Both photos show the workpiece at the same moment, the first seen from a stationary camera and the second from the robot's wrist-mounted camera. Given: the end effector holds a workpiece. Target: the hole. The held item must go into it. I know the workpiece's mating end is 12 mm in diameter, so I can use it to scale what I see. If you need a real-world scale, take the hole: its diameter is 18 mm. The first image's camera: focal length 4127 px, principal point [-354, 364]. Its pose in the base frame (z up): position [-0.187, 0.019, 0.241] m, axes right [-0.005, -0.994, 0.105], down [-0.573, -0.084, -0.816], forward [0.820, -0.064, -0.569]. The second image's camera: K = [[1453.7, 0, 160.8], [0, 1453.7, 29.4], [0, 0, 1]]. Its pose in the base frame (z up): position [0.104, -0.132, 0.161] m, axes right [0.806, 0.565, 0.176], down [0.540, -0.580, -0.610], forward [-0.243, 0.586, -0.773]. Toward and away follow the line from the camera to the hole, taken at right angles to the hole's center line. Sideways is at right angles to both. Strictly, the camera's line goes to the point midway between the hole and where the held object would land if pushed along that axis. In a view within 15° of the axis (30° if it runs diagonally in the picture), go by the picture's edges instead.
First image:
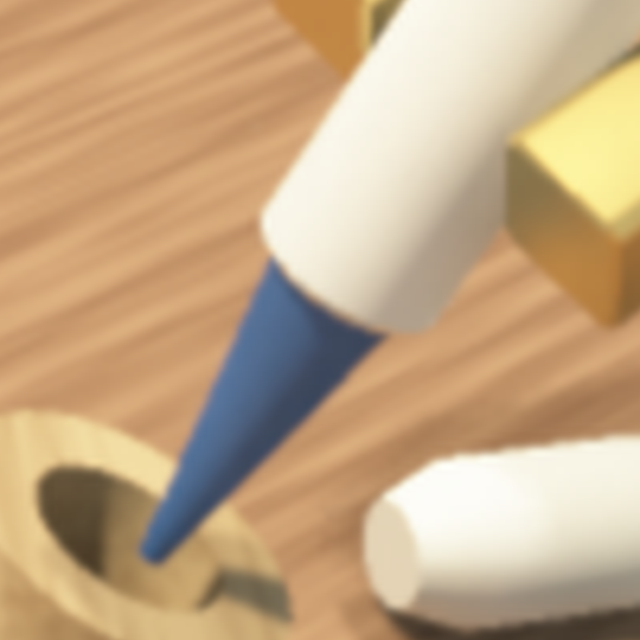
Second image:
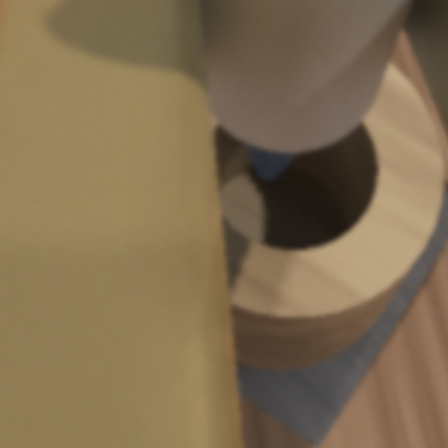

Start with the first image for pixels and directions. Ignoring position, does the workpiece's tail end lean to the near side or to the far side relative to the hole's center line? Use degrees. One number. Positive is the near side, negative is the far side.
0
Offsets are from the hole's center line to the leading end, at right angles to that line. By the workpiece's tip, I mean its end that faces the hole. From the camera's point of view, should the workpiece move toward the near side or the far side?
Toward the far side.
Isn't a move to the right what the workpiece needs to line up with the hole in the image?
No
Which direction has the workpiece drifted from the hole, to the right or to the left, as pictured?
It has drifted to the right.
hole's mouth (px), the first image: [128, 537]
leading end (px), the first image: [150, 556]
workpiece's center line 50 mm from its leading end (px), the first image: [473, 86]
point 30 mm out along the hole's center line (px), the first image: [314, 264]
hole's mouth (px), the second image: [291, 165]
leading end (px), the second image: [267, 168]
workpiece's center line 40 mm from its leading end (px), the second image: [293, 23]
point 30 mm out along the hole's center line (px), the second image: [316, 64]
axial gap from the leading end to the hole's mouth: 0 mm
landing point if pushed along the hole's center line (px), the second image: [267, 169]
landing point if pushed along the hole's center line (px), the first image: [149, 558]
